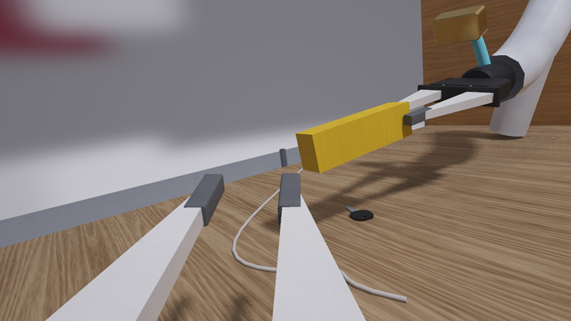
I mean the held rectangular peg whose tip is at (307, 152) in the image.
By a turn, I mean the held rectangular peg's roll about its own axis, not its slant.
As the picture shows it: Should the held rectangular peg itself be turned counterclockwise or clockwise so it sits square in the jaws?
clockwise

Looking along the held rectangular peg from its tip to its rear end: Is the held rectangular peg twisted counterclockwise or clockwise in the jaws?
counterclockwise

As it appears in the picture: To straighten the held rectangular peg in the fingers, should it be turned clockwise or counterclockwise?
clockwise
